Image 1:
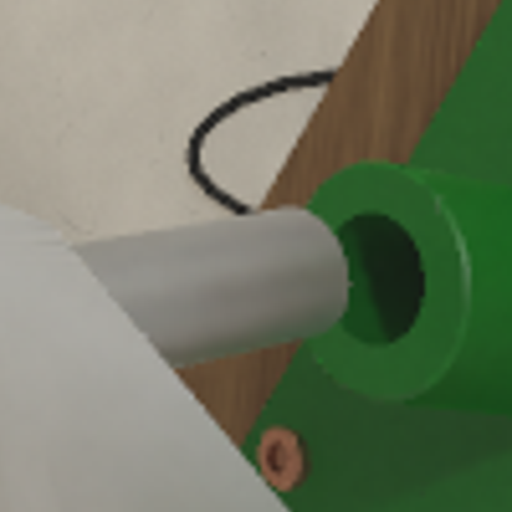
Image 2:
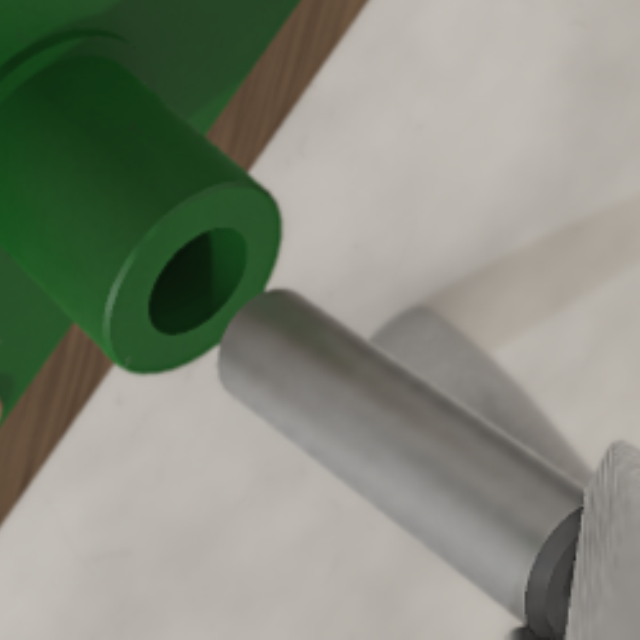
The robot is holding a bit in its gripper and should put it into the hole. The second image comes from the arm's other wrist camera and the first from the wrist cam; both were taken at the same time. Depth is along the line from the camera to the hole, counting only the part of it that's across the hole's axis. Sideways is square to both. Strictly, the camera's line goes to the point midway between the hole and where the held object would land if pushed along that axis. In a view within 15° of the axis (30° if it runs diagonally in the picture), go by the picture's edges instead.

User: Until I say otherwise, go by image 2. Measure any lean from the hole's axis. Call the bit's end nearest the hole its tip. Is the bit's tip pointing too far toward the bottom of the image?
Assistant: Yes
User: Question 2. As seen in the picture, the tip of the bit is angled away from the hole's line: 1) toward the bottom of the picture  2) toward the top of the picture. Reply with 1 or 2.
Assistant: 1
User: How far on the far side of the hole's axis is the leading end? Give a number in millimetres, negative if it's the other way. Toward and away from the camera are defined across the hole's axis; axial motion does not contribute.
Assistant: 0
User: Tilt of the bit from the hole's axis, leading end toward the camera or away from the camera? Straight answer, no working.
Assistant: Away
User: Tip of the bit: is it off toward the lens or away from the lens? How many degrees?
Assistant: Away from the lens, 12°
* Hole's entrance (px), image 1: [373, 278]
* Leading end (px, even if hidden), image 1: [306, 269]
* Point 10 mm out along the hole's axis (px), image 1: [292, 265]
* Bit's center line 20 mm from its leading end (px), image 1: [143, 302]
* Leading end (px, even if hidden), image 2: [259, 339]
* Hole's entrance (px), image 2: [198, 281]
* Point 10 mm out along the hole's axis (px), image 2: [271, 349]
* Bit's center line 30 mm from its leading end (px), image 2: [504, 517]
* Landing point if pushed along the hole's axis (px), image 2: [197, 281]
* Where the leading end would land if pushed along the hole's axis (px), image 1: [375, 279]
